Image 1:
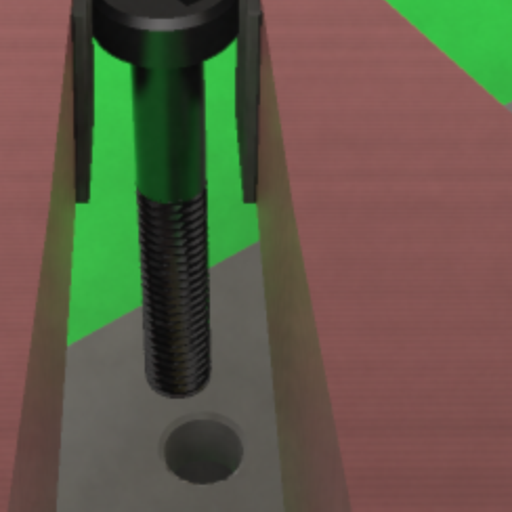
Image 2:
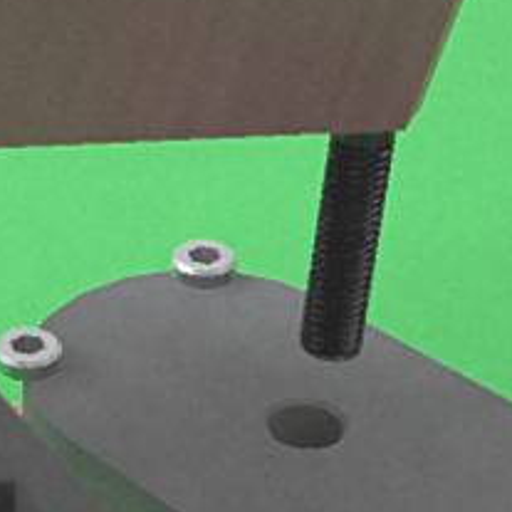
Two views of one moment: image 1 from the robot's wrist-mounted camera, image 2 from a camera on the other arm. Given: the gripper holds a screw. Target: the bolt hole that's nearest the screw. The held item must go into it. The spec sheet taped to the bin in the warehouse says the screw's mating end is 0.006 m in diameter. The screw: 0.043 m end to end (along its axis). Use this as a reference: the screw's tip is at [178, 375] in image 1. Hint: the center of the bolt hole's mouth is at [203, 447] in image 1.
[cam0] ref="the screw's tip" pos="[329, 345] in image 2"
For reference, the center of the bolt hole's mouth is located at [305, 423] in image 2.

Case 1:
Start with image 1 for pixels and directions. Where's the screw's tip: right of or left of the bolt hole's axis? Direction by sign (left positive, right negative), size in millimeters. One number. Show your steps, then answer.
Tip at [178, 375], bolt hole at [203, 447]
Gap along the axis ≈ 7.3 mm
Pushed straight in, it lands at [179, 427]
Its miss has a component of 22.9 px left
Scale that way ≈ 11.05 px/mm
Offset = 22.9 / 11.05 = 2.1 mm
Answer: 2.1
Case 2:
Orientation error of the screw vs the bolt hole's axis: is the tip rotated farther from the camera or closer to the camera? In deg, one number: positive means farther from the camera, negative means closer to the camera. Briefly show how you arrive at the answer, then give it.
If it were straight, the screw would be seen about 40° from end-on
It's seen about 43° from end-on
Its back end leans 43 - 40 = 3° farther from the camera, so its tip points closer to the camera
Answer: -3
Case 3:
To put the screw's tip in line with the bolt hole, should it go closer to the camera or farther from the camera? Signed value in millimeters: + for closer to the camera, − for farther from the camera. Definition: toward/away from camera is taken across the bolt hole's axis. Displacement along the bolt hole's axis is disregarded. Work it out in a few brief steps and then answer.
Image 1: tip at [178, 375], bolt hole at [203, 447]
Image 2: tip at [329, 345], bolt hole at [305, 423]
Let g be the gap along the axis, d the offset away from image 1's camera, and s the offset to the right in image 1
s ≈ -2.1 mm
In image 1 it looks 6.2 mm out along the axis: 0.61 g + 0.79 d + 0.01 s = 6.2
In image 2 it looks 1.7 mm across the axis (right is positive): 0.96 d + 0.26 s = 1.7
Solving: g = 7.2 mm, d = 2.3 mm
Answer: 2.3
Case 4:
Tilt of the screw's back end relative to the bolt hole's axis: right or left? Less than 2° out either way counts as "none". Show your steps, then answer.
Tip at [178, 375]
30 mm back along its center line: [169, 110]
If it were straight, that would be at [171, 125]
The difference has a component of 2.1 px left
At about 12.72 px/mm, that's 2.1 / 12.72 = 0.2 mm
Its back end leans asin(0.2 / 30) = 0° that way
Answer: none
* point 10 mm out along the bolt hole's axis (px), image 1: [202, 375]
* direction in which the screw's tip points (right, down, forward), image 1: [0.03, 0.81, 0.58]
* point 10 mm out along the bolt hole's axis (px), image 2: [312, 335]
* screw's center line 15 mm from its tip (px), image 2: [351, 207]
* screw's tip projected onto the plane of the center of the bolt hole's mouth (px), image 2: [324, 408]
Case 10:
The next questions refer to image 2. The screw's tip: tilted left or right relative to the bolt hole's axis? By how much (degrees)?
3° left
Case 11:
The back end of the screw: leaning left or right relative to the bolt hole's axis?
right
